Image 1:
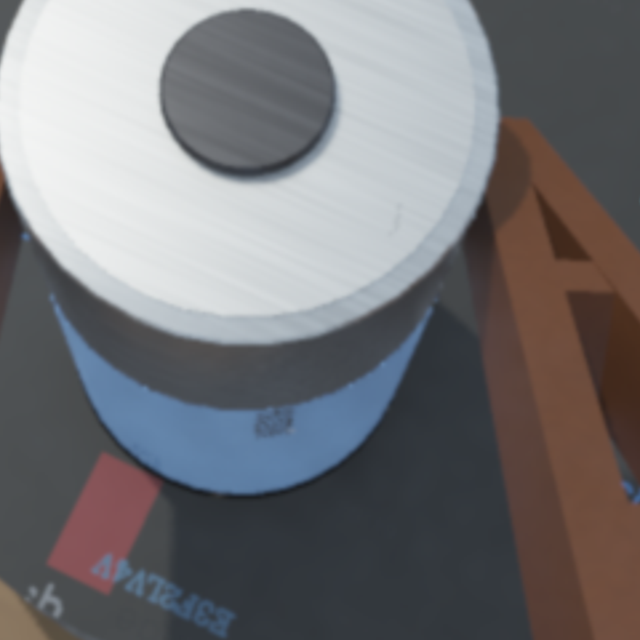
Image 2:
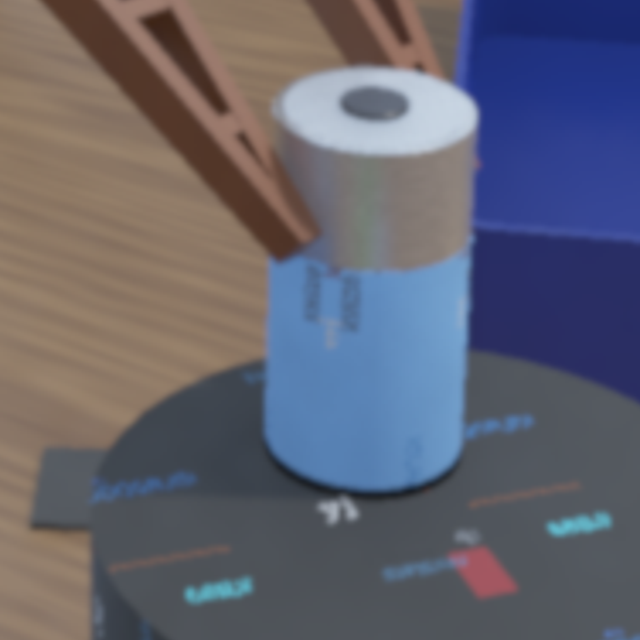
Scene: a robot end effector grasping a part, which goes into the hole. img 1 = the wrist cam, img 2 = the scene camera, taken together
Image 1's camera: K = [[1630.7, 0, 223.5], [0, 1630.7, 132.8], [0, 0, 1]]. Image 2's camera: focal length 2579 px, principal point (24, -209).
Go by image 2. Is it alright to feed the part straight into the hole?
Yes. It's lined up and straight, so push it straight in.
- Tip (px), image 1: (240, 327)
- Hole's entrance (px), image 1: (239, 331)
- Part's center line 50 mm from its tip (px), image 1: (245, 153)
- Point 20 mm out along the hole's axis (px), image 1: (241, 278)
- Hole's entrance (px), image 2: (362, 445)
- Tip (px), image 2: (362, 436)
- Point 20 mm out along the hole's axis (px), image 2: (365, 340)
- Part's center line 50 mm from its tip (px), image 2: (372, 168)
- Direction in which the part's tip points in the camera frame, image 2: [0.01, 0.95, 0.31]
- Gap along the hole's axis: 1.8 mm
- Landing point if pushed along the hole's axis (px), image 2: (362, 445)
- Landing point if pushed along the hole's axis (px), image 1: (240, 331)
